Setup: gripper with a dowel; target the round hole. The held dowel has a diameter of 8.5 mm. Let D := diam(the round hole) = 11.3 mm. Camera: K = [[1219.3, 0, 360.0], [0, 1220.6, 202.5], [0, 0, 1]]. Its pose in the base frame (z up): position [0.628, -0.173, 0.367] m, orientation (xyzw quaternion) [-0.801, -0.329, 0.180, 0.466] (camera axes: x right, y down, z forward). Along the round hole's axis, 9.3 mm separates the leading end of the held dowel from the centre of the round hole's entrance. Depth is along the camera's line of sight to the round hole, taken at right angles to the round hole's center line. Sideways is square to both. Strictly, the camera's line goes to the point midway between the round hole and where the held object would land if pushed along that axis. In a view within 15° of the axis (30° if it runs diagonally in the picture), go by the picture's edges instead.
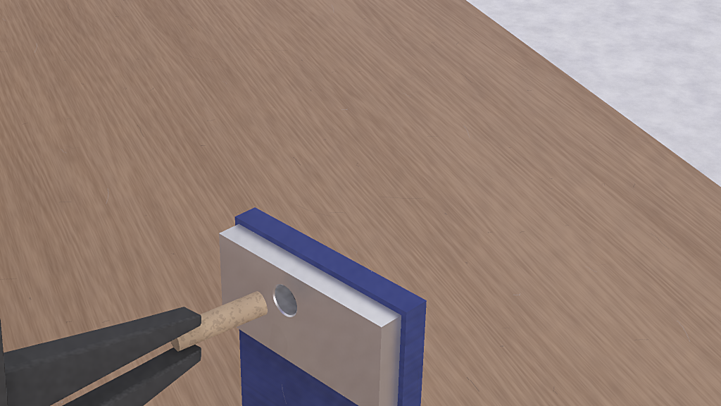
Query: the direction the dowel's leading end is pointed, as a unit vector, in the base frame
[0.21, 0.98, 0.07]

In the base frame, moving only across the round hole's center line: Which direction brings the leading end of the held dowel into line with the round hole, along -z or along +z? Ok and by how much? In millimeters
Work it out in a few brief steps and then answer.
Move toward the bottom of the picture ≈ 3.1 mm, along [0.68, 0.00, -0.73]
Move to the far side ≈ 0.6 mm, along [-0.73, 0.00, -0.68]
z: 3.1 × -0.73 + 0.6 × -0.68 = -2.7 mm
Answer: -z, 2.7 mm

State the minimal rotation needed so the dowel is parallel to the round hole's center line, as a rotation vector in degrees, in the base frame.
[-4, 0, 12]

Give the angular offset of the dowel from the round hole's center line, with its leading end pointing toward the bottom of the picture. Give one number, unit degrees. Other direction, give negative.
5

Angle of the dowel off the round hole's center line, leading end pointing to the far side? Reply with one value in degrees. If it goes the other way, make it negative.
-12

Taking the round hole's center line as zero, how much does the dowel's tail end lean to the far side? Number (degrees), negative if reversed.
12
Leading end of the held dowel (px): x=261, y=302
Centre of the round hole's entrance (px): x=284, y=300
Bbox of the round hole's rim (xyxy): [273, 285, 296, 315]
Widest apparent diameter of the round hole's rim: 33 px
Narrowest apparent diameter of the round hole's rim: 18 px
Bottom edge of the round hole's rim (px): x=292, y=315
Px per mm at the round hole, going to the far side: 1.6
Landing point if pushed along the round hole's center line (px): x=281, y=292
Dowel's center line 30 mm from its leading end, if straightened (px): x=191, y=340
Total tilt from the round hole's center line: 13°
